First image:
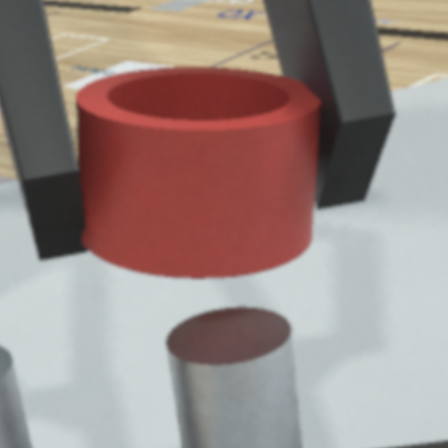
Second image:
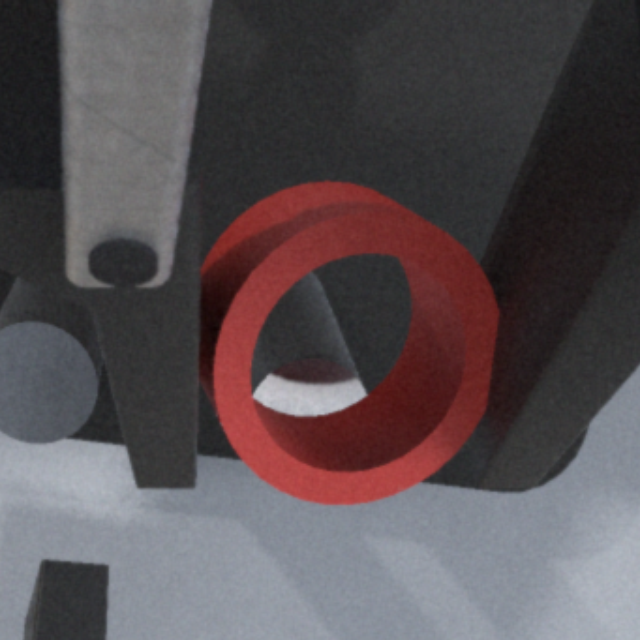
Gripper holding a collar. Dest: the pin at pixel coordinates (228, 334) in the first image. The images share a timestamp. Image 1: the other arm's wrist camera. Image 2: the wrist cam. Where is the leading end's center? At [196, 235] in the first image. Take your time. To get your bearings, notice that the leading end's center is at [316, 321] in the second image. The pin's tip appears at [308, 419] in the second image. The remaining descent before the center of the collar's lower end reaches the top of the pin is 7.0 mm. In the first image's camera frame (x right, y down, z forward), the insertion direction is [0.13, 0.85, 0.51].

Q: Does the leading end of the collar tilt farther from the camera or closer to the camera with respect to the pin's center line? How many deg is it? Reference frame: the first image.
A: 1° closer
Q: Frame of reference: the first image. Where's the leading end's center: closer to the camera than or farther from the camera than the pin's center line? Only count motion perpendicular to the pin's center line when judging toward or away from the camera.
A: Farther
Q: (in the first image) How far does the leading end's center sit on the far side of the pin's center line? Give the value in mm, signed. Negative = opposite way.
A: +13.0
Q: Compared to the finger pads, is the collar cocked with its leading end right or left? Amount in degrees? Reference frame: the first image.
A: 8° left
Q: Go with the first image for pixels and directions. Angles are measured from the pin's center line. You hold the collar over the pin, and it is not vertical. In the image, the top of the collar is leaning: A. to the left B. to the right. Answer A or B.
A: B
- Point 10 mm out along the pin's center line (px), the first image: [218, 253]
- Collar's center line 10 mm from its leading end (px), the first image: [197, 153]
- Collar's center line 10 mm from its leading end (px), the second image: [341, 348]
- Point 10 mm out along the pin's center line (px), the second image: [317, 450]
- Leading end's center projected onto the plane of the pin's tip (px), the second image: [310, 303]
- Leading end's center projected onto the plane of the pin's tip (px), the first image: [203, 289]
